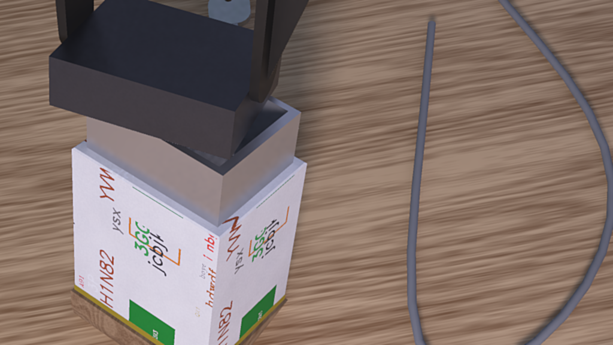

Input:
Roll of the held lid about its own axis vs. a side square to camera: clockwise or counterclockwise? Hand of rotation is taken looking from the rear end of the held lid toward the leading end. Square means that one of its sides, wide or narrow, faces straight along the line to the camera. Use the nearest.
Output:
clockwise

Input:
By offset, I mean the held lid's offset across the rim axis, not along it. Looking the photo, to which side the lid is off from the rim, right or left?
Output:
Left

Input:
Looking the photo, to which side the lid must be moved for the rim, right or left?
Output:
Right

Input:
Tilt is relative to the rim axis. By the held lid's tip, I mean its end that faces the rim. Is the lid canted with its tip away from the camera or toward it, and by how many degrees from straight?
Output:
Tip toward the camera, 4°

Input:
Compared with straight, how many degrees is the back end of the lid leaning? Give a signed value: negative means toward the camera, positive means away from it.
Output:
+4°

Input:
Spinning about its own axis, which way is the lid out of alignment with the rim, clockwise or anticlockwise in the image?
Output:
It's out anticlockwise.

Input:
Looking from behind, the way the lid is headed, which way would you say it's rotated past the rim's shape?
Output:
Counterclockwise.
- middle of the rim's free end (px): (194, 103)
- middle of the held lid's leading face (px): (167, 95)
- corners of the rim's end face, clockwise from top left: (86, 95), (170, 40), (301, 112), (222, 176)
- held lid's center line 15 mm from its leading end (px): (170, 55)
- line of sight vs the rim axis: 51°
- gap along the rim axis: 2 mm
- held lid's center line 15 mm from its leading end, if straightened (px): (169, 57)
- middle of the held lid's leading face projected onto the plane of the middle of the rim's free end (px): (167, 100)
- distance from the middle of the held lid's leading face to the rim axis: 9 mm
